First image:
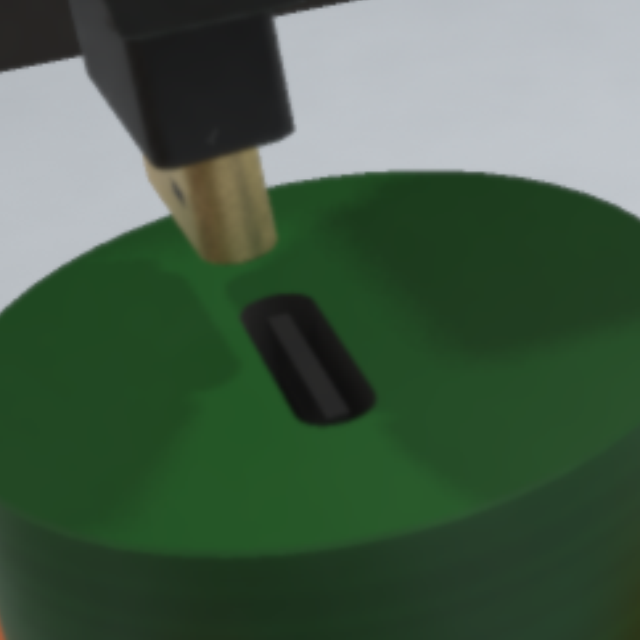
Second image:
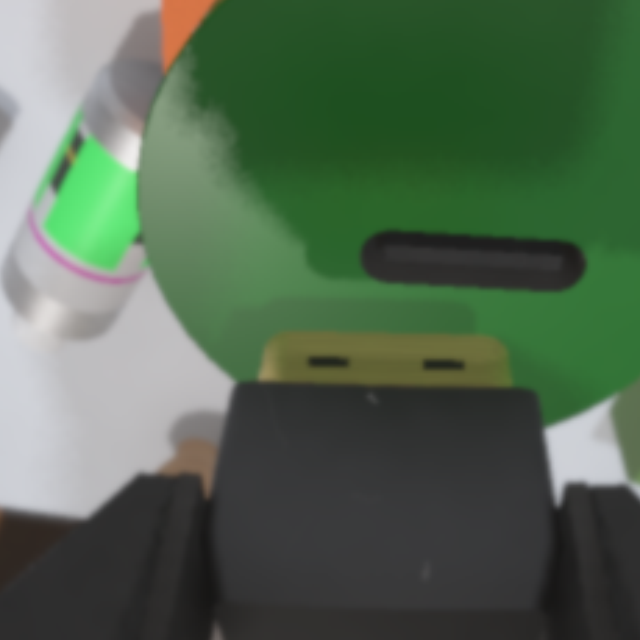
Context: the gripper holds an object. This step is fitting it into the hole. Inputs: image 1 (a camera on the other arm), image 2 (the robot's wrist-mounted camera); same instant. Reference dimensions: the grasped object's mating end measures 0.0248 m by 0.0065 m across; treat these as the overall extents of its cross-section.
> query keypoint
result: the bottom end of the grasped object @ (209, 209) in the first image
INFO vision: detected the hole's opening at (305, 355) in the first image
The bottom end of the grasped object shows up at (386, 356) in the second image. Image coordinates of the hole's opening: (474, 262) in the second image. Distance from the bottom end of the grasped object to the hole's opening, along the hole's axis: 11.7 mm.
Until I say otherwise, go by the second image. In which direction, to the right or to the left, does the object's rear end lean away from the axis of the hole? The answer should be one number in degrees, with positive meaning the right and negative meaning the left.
0
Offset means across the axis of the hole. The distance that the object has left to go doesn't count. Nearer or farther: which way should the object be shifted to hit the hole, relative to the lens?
Nearer
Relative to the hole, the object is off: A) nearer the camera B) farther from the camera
B
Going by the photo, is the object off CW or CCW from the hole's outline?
It's off 2° CCW.
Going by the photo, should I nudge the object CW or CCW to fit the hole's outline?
Nudge it 2° CW.
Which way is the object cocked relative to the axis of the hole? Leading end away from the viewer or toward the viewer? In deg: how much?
toward, 1°
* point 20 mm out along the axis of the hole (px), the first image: (269, 148)
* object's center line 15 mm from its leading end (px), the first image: (175, 52)
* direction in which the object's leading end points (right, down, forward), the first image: [0.08, 0.90, 0.43]
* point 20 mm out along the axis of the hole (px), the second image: (489, 382)
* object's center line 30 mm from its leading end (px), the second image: (380, 610)
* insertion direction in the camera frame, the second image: [0.00, -0.54, 0.84]
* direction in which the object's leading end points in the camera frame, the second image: [0.00, -0.56, 0.83]
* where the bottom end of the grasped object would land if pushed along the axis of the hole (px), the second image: (387, 289)
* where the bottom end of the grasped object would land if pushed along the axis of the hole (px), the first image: (231, 323)
